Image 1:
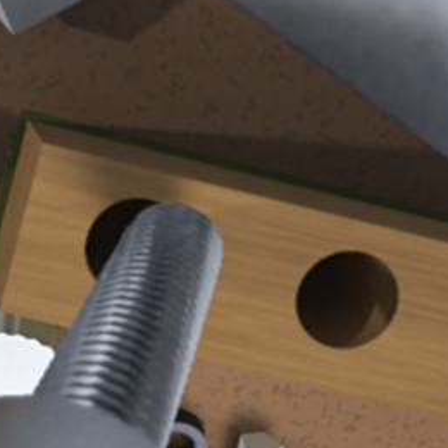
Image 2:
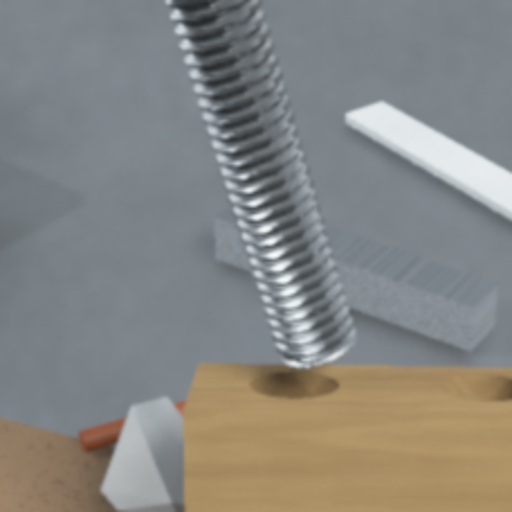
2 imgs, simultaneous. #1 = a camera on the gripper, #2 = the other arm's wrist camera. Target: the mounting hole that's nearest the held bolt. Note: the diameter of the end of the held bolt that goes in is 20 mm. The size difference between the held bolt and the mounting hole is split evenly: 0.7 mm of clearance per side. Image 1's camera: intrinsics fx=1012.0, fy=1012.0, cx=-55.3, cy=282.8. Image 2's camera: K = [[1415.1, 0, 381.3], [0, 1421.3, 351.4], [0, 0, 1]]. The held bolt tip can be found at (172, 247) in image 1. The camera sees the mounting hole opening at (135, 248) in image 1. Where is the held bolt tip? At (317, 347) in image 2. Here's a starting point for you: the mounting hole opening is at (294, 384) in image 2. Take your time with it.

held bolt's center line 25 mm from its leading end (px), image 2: (290, 256)
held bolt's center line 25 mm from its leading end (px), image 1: (152, 295)
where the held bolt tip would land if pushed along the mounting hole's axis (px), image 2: (317, 380)

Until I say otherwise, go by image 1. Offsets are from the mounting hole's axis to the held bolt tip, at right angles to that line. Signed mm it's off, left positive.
-6 mm

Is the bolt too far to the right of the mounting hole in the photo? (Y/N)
Y

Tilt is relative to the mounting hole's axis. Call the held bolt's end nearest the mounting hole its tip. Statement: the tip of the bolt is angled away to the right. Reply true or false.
true
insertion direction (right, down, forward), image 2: [-0.02, 0.96, 0.28]

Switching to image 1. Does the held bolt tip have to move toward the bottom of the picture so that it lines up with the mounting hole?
yes

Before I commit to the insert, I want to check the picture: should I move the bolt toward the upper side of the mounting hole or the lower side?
Move it toward the lower side in the picture.

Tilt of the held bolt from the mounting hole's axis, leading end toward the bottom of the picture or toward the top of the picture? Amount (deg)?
10° up

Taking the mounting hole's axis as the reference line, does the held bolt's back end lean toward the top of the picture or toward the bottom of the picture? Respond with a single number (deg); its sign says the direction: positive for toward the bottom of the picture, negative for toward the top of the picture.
10
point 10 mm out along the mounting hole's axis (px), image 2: (294, 344)
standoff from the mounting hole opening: 8 mm
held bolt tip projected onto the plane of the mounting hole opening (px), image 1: (165, 239)

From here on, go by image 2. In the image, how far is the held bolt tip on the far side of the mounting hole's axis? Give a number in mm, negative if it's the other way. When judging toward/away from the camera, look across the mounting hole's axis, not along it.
3

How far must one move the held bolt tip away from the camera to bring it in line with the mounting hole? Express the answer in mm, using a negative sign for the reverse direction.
-3

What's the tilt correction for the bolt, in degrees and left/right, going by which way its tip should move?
15° left

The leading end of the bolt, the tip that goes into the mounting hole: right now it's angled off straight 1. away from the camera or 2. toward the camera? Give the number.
1
